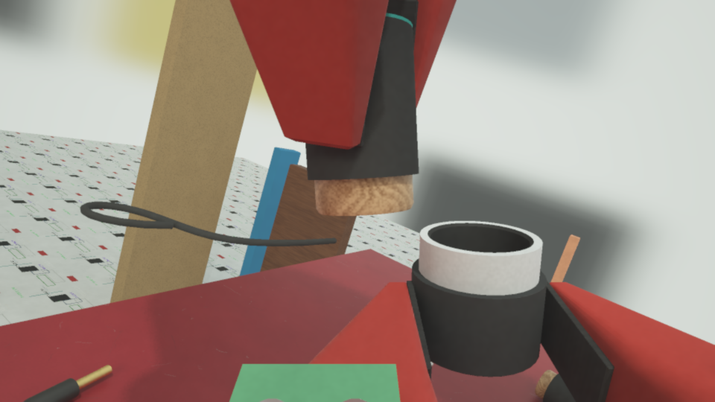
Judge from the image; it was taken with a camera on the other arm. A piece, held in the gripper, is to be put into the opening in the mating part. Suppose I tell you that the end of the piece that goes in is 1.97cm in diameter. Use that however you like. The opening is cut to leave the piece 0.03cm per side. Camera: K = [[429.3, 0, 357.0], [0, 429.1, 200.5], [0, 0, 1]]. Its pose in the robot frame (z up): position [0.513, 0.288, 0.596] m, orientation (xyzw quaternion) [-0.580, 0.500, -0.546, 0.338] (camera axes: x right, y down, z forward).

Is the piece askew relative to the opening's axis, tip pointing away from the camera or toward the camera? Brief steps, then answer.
Tip at [365, 209]
10 mm back along its center line: [362, 160]
If it were straight, that would be at [365, 160]
The difference has a component of 1.0 px away from the camera
At about 0.93 px/mm, that's 1.0 / 0.93 = 1.1 mm
Its rear end leans asin(1.1 / 10) = 6° that way, so its tip points toward the camera
Answer: Toward
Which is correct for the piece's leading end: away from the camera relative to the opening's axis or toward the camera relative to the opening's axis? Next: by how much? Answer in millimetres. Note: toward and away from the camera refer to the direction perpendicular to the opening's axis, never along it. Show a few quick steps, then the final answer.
Tip at [365, 209], opening at [479, 236]
Gap along the axis ≈ 6.2 mm
Pushed straight in, it lands at [364, 239]
Its miss has a component of 8.5 px toward the camera
Scale that way ≈ 1.39 px/mm
Offset = 8.5 / 1.39 = 6.1 mm
Answer: 6.1 mm toward
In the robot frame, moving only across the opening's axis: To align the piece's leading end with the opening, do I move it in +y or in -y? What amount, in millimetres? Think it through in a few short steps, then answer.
Move right ≈ 23.6 mm, along [-0.25, -0.92, 0.28]
Move away from the camera ≈ 6.1 mm, along [0.97, -0.24, 0.07]
y: 23.6 × -0.92 + 6.1 × -0.24 = -23.2 mm
Answer: 23.2 mm -y
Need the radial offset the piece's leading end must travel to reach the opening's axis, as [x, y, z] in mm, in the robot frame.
[-0.1, -23.3, 7.2]
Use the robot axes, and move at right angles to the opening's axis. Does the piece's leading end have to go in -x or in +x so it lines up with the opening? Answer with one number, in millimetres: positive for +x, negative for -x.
-0.1
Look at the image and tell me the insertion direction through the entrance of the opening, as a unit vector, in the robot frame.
[0.00, -0.29, -0.96]
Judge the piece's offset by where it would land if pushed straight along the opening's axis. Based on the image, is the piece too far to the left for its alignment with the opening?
Yes
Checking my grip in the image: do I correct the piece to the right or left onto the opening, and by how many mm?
Right, 23.6 mm
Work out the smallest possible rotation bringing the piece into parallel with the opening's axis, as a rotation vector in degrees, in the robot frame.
[3, -7, 2]
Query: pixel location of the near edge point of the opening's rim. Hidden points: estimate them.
[485, 251]
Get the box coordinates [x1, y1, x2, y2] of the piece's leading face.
[319, 204, 411, 216]
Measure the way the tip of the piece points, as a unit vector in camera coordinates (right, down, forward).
[0.06, 0.99, 0.09]
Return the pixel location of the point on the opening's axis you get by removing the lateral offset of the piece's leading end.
[480, 207]
